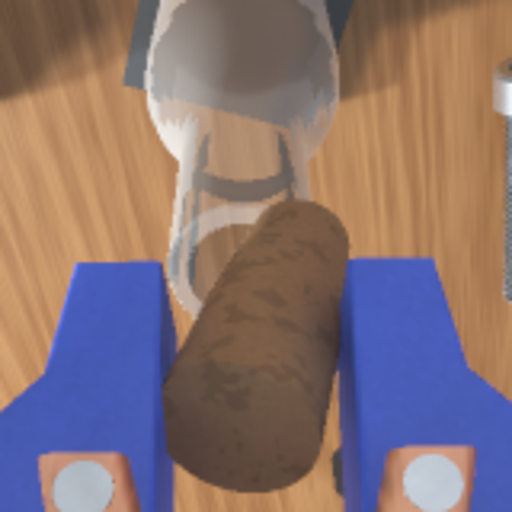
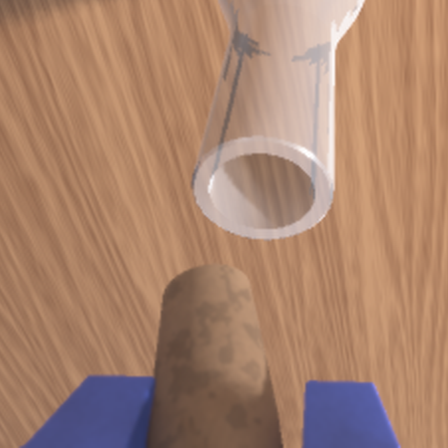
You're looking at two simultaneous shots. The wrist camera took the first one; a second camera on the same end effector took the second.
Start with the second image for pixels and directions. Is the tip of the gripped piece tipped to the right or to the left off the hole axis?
left

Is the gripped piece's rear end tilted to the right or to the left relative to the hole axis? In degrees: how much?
13 degrees right

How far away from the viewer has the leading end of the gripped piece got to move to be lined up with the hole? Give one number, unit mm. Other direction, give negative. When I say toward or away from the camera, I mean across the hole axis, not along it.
-10.0

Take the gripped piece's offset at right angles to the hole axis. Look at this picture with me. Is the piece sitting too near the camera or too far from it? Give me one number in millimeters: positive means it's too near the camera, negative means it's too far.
-10.0 mm

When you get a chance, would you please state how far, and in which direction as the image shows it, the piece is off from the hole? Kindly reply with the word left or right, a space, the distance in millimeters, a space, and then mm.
left 4.9 mm

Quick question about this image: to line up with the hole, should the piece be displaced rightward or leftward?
It should be displaced rightward.
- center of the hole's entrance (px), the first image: (244, 273)
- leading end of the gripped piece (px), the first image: (300, 244)
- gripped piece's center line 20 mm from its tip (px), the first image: (264, 349)
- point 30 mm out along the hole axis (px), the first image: (245, 433)
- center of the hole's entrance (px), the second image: (262, 192)
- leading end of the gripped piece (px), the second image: (207, 293)
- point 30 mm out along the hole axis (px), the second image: (227, 447)
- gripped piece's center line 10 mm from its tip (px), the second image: (210, 372)
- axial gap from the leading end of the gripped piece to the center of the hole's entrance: 8.5 mm
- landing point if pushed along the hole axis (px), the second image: (218, 237)
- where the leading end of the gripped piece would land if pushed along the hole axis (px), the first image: (296, 207)
